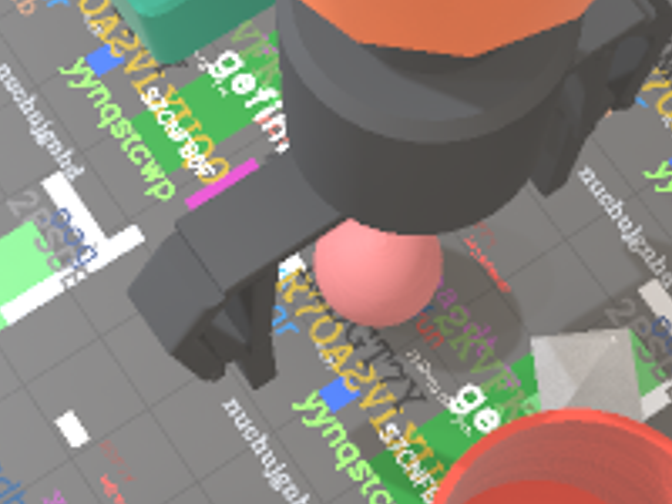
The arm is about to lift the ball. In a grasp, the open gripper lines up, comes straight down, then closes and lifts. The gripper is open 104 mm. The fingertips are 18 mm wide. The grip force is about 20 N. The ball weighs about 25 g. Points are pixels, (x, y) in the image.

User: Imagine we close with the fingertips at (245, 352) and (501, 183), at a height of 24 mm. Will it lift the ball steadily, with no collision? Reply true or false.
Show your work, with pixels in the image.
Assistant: Way in: clear.
The fingers overlap it by 19 mm from their tips.
Width at the pads: 42 mm
Once gripped, the pads press on it about 10° from head-on.
Weight: about 25 g
Center of mass: (378, 262), 1 mm horizontally from the middle of where it's gripped
The pads can hold that.
Answer: true
